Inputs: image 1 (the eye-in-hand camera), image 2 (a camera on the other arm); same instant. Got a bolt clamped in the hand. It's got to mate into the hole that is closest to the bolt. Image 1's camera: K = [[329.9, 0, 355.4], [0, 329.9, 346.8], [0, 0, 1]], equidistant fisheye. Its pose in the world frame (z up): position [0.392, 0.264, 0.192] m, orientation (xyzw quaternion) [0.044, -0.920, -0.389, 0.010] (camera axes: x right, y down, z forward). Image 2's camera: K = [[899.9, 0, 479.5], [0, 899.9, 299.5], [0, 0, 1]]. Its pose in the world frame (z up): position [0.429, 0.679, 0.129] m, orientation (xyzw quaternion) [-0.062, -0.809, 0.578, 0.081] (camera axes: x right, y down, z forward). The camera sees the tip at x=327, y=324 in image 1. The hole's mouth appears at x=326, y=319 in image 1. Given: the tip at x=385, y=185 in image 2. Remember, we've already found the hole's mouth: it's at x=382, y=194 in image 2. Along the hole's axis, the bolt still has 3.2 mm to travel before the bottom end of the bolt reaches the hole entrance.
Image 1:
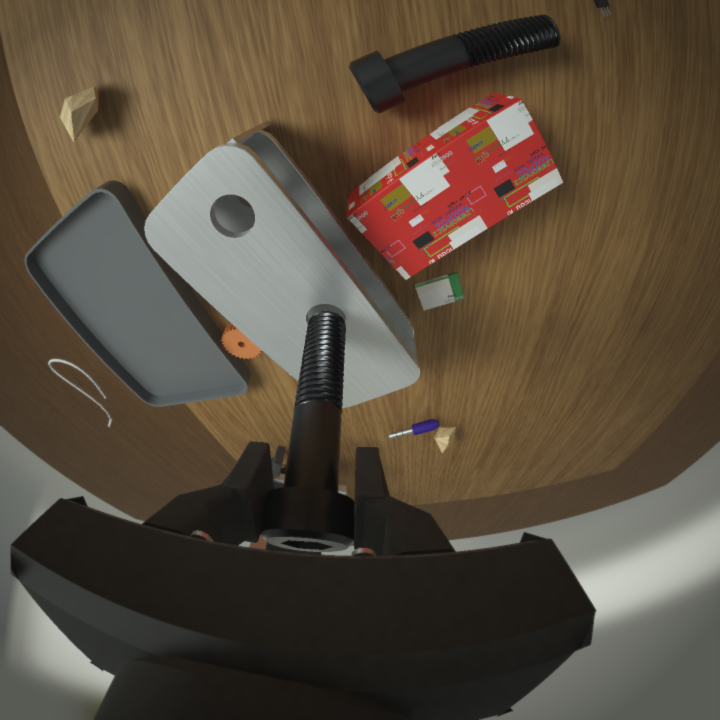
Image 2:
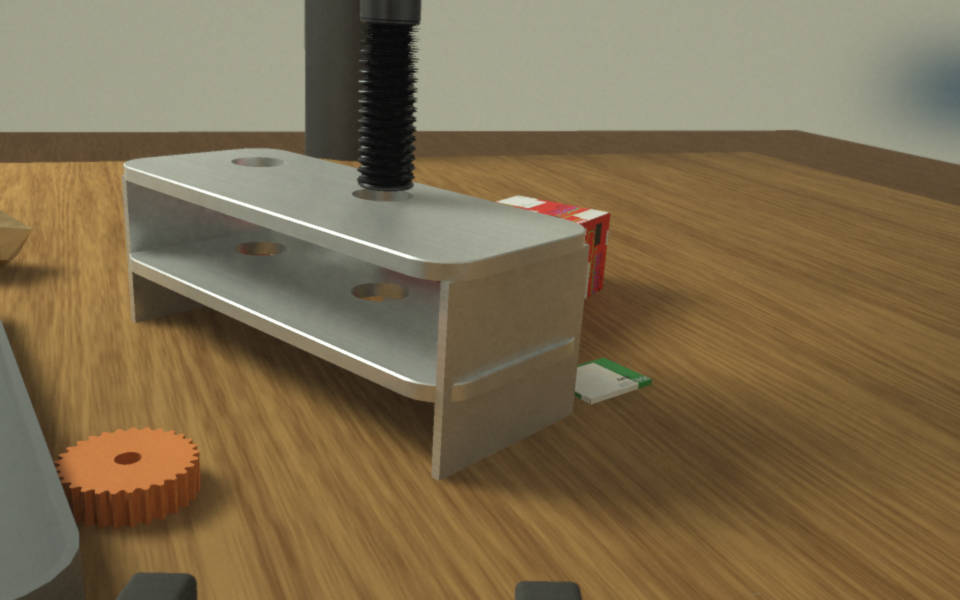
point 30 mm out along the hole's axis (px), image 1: x=320, y=363
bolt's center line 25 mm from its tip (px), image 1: x=323, y=361
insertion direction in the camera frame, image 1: [0.02, -0.72, 0.70]
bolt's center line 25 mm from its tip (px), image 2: x=387, y=111
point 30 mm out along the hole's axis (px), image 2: x=385, y=105
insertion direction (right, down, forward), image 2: [-0.06, 0.95, 0.32]
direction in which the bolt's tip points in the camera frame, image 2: [-0.06, 0.95, 0.31]
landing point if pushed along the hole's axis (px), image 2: x=385, y=195
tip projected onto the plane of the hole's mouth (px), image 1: x=327, y=320

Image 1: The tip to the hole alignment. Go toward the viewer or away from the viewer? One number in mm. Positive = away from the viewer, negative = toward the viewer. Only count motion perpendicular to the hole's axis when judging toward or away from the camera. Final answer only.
0

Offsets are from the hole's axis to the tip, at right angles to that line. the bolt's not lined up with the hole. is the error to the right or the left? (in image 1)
to the right

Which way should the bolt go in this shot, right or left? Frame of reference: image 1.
It should go left.

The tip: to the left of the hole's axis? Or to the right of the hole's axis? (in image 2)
right
